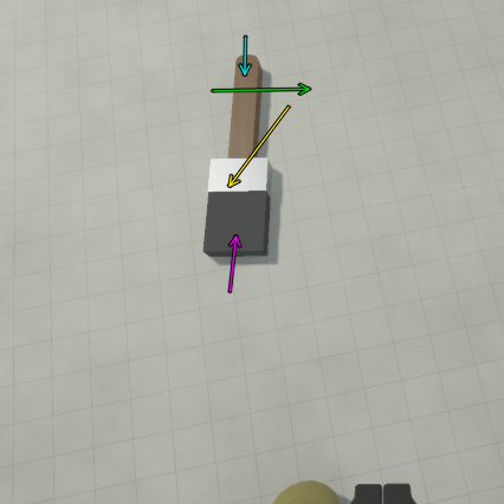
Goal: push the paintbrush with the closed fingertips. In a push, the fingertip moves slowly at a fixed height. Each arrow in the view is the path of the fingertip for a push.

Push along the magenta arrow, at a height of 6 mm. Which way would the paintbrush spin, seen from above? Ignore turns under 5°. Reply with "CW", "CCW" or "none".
none
